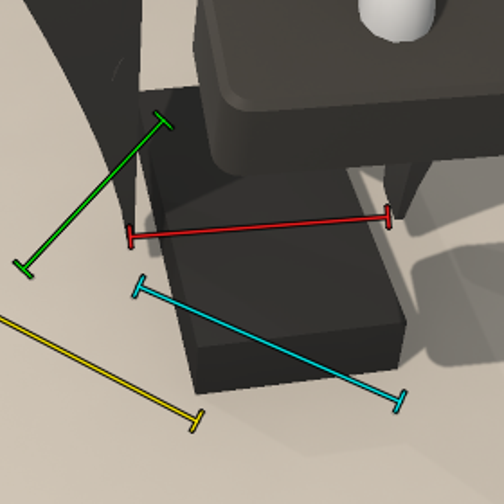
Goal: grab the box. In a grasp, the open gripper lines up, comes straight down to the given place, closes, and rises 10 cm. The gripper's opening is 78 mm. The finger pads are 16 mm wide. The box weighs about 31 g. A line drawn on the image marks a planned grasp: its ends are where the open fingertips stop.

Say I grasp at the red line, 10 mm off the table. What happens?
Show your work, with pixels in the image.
Open fingertips: (130, 236) and (388, 216)
Way in: clear.
The fingers overlap it by 10 mm from their tips.
Width at the pads: 57 mm
Once gripped, the pads press on it head-on.
Weight: about 31 g
Center of mass: (257, 220), 3 mm horizontally from the middle of where it's gripped
The pads can hold that.
Answer: It's held firmly, and lifts cleanly.
